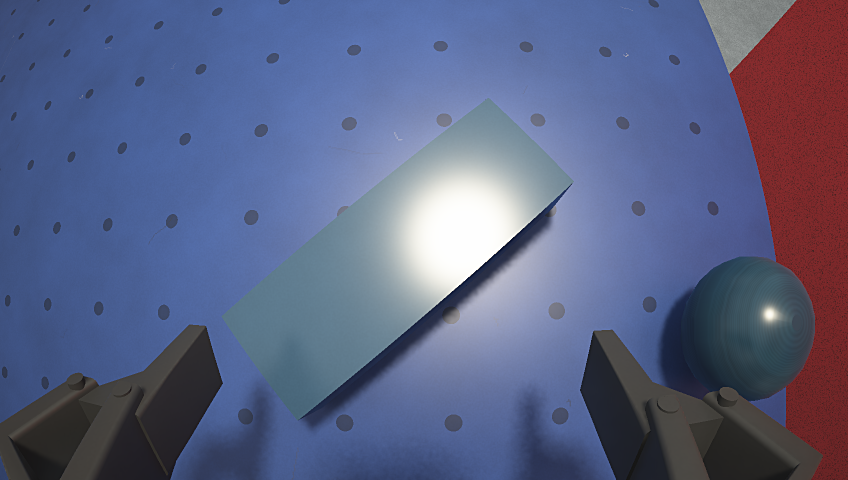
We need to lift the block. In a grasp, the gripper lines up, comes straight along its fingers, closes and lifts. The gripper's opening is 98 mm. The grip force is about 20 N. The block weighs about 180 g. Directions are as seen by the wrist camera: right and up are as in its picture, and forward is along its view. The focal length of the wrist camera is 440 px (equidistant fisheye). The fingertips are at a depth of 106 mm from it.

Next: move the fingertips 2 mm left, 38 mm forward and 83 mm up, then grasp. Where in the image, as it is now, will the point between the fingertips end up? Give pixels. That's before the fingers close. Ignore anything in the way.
(397, 87)

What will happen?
The fingers miss it, and close on air.
